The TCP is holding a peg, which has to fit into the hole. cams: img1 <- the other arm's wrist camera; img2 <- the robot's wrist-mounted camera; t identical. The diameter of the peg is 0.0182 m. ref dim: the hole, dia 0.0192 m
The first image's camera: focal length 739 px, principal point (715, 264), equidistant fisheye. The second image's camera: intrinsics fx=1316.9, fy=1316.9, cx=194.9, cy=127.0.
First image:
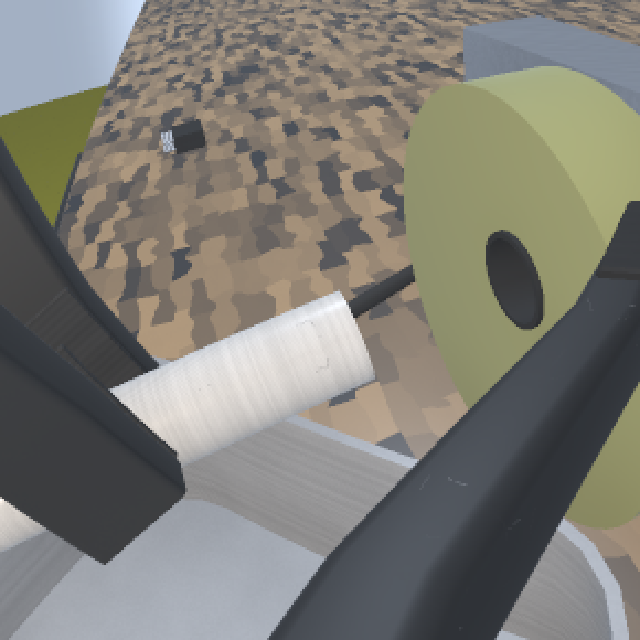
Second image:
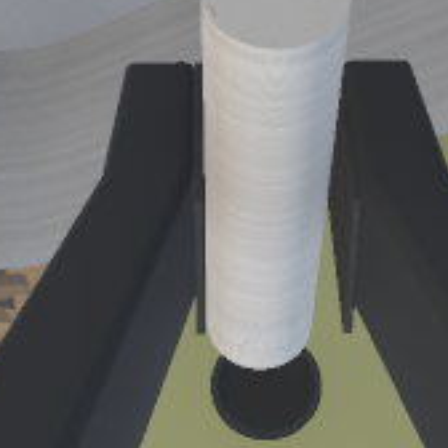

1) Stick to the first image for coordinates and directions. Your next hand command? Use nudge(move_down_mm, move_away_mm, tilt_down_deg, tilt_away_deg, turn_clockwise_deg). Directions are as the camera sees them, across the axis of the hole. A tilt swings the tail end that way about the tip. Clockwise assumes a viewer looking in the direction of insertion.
nudge(1.1, 0.8, -2, -6, 0)
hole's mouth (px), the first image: (510, 281)
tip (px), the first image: (355, 335)
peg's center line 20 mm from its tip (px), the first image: (262, 375)
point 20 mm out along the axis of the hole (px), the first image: (427, 313)
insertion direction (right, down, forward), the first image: [0.70, -0.31, 0.64]
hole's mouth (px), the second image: (265, 383)
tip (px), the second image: (259, 321)
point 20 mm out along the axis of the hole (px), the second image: (262, 346)
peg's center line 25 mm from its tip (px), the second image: (262, 248)
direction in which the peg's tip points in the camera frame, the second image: [0.02, 0.58, 0.81]
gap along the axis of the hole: 35.9 mm
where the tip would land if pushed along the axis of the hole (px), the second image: (266, 390)
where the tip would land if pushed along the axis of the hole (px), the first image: (510, 275)
